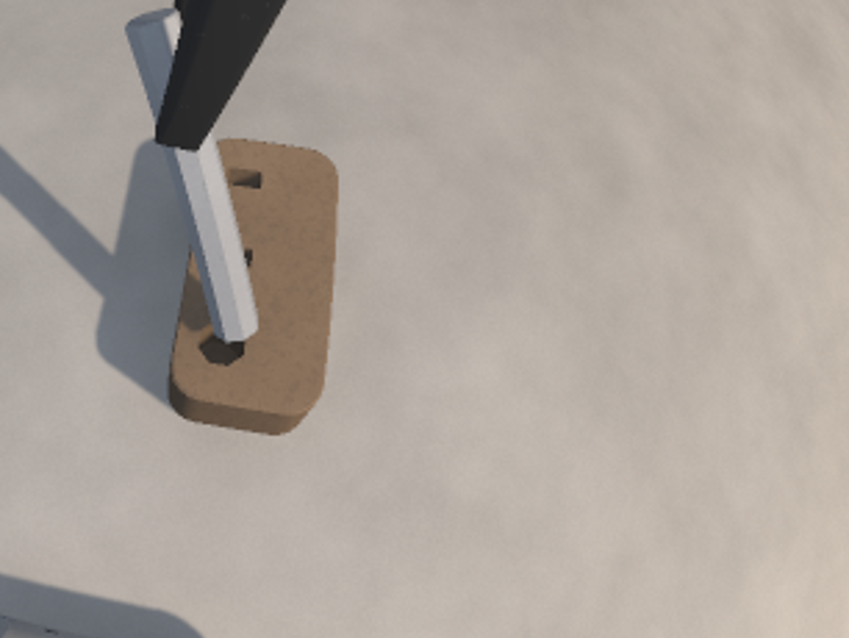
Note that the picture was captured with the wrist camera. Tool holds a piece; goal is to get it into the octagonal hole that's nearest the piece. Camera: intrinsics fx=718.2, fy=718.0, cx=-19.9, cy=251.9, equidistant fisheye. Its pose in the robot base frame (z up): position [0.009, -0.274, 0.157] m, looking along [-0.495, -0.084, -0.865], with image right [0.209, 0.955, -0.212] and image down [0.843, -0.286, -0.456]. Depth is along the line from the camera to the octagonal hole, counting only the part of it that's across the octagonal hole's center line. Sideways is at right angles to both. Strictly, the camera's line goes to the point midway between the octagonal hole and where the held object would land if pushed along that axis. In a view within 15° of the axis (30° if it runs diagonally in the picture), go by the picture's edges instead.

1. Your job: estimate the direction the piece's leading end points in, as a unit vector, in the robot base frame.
[0.56, 0.08, -0.82]

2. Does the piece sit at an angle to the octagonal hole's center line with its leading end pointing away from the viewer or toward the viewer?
Toward

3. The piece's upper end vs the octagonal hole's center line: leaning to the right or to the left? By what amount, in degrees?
23° left

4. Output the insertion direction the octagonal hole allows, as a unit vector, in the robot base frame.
[0.00, 0.00, -1.00]

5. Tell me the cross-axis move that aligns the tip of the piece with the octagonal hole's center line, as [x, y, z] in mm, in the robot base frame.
[0.3, -3.2, 0.0]

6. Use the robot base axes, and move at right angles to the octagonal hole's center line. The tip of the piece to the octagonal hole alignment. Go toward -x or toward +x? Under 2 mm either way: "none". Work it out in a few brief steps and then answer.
Move to the right ≈ -2.4 mm, along [0.58, 0.81, 0.00]
Move away from the viewer ≈ -2.1 mm, along [-0.81, 0.58, 0.00]
x: -2.4 × 0.58 + -2.1 × -0.81 = 0.3 mm
=> none

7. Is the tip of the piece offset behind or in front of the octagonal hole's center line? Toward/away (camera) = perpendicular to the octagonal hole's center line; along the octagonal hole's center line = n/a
Behind
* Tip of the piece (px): (236, 328)
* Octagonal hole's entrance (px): (222, 342)
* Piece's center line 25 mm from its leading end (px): (214, 236)
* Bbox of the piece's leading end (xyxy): [215, 314, 258, 343]
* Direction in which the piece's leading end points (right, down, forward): [0.37, 0.82, 0.43]
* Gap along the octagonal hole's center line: 6.0 mm
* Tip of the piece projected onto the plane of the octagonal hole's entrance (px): (234, 337)
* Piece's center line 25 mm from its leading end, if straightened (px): (250, 282)
